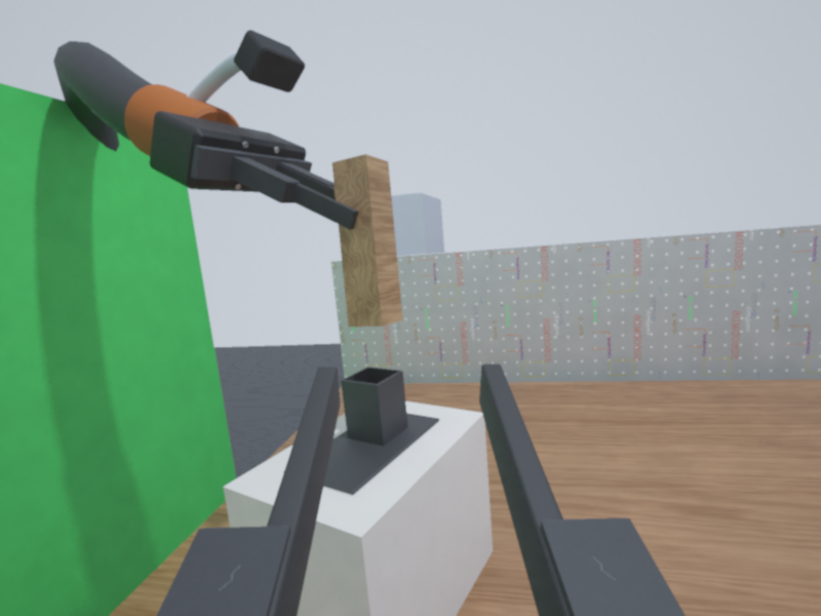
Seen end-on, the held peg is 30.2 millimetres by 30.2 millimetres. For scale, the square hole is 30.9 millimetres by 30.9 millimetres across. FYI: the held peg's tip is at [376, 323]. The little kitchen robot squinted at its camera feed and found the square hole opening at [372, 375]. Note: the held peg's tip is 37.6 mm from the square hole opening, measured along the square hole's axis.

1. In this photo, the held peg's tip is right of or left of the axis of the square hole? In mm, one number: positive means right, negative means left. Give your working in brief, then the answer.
Tip at [376, 323], square hole at [372, 375]
Gap along the axis ≈ 37.6 mm
Pushed straight in, it lands at [380, 370]
Its miss has a component of 9.1 px right
Scale that way ≈ 1.3 px/mm
Offset = 9.1 / 1.3 = 7.0 mm
So: 7.0
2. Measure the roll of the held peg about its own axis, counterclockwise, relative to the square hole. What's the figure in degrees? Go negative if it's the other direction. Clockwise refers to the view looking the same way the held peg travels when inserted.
4
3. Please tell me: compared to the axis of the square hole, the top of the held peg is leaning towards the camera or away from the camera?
away
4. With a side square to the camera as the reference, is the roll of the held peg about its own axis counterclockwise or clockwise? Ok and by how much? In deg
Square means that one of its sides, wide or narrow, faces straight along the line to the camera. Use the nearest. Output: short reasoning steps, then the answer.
Across its tip, its midline runs from [359, 324] to [393, 323]
Square to the camera, that would run from [356, 325] to [395, 321]
So it's rolled about 33° clockwise
So: clockwise, 33°
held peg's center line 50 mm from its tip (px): [369, 258]
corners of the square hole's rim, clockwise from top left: [343, 379], [368, 367], [400, 370], [376, 384]
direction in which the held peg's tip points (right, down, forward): [0.09, 0.99, 0.08]
